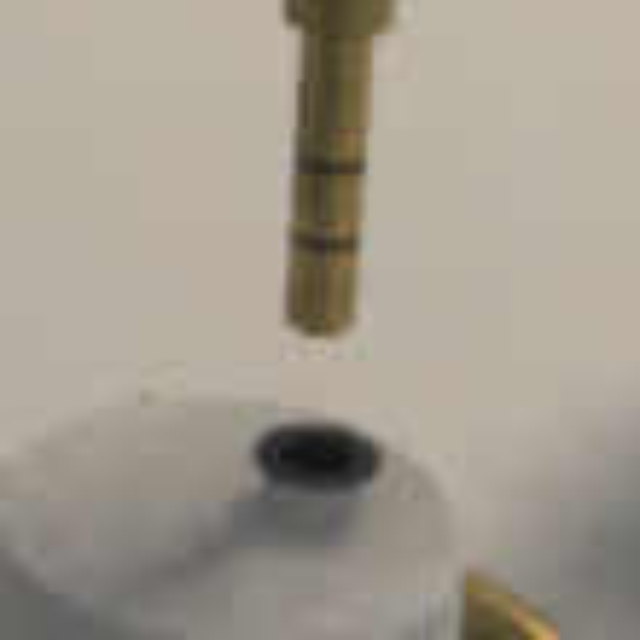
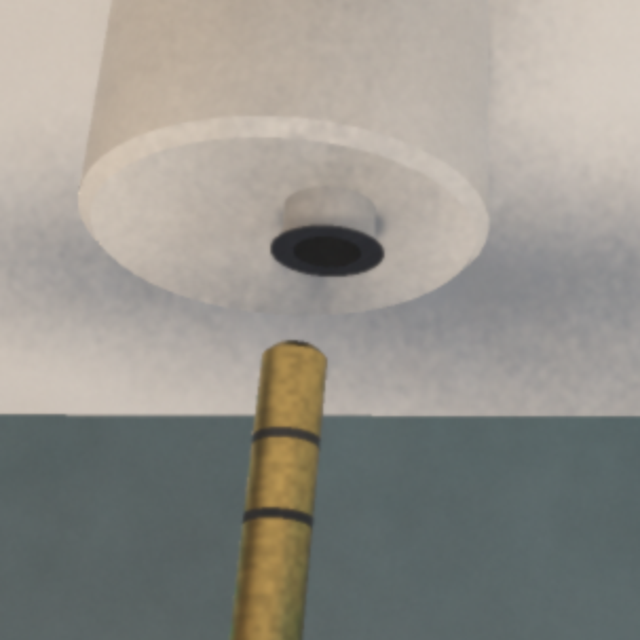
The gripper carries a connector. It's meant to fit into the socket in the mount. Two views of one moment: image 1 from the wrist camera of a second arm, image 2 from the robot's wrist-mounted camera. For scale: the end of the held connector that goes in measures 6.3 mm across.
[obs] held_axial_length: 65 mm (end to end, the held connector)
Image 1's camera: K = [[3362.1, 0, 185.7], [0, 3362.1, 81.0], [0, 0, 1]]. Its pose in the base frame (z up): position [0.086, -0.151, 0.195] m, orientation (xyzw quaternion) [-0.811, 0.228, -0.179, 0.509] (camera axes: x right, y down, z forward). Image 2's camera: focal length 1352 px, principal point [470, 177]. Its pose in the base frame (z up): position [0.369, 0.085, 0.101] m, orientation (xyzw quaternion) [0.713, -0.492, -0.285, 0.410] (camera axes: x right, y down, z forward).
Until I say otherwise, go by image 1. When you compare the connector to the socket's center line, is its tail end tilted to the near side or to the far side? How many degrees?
Far side, 1°
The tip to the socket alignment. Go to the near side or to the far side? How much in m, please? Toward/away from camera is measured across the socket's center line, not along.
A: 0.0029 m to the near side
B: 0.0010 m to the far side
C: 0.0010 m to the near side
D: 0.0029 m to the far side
A
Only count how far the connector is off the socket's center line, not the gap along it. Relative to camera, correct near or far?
Near
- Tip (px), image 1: [319, 326]
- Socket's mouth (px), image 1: [317, 457]
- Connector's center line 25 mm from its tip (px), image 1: [335, 70]
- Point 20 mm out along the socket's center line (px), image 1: [334, 260]
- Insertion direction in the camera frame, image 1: [-0.06, 0.91, 0.42]
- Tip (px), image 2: [295, 349]
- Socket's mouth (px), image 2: [327, 251]
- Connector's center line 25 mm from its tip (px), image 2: [268, 613]
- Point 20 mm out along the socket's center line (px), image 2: [315, 438]
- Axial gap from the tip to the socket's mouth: 0.0117 m
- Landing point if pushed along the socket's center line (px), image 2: [303, 242]
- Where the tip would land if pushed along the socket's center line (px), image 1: [309, 439]
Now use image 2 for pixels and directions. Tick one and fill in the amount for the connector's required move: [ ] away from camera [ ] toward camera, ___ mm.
Away from camera, 1.8 mm
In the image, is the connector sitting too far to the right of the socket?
No
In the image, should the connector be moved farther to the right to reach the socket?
Yes
